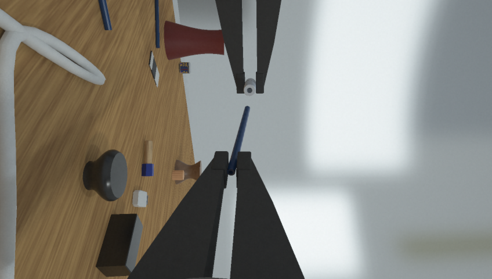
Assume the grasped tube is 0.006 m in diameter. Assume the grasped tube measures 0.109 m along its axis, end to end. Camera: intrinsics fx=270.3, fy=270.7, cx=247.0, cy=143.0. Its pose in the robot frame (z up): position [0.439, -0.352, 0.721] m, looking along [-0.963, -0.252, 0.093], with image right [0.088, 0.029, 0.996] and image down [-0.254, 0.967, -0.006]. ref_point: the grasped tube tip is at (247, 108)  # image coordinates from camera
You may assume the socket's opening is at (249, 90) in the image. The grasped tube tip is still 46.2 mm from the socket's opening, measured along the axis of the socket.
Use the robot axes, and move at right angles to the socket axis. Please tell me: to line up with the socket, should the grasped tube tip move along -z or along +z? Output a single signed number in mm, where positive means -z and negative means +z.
0

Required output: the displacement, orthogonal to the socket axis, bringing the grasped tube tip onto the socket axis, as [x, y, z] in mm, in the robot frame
[3.3, -3.4, -0.1]

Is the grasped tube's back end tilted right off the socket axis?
no

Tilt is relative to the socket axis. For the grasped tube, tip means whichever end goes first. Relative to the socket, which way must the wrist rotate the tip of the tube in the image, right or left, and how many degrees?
Left, 3 degrees

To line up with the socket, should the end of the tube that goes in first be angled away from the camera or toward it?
away

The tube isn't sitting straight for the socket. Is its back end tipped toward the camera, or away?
Away

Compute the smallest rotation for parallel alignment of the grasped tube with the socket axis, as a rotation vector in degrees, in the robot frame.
[2, -2, -2]

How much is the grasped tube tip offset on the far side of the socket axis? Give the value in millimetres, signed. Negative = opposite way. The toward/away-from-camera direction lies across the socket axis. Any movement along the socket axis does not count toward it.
+5

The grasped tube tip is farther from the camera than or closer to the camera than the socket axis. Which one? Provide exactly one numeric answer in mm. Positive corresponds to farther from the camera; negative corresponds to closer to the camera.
+5
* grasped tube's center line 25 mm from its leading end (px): (244, 119)
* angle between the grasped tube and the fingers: 7°
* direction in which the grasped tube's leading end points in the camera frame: [0.11, -0.51, 0.85]
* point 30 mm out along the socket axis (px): (248, 98)
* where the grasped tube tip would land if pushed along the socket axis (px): (249, 94)
